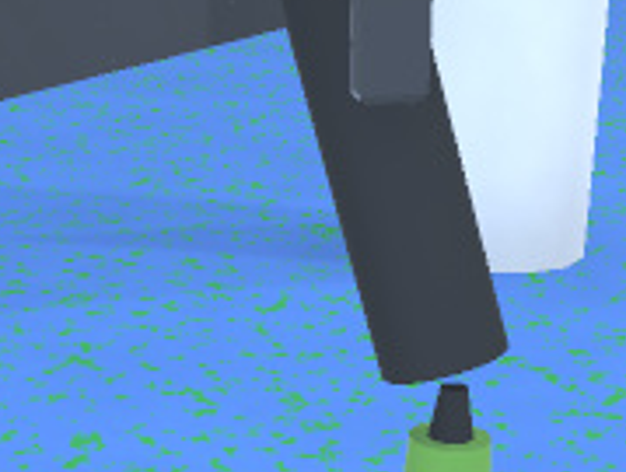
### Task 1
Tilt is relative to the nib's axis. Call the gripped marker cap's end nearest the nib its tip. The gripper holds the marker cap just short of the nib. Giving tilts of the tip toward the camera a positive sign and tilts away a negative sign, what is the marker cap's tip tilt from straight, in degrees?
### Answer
+5°
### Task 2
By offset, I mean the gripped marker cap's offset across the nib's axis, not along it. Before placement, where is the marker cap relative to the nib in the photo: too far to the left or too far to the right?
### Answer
It's too far to the left.
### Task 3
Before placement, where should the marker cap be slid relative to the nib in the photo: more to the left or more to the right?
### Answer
It should be slid more to the right.
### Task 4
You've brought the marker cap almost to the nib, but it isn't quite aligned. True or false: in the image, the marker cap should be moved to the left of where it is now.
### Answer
False
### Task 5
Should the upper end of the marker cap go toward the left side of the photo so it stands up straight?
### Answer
No
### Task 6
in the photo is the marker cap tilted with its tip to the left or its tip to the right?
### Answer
right
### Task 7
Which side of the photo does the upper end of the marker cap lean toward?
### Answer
The left.
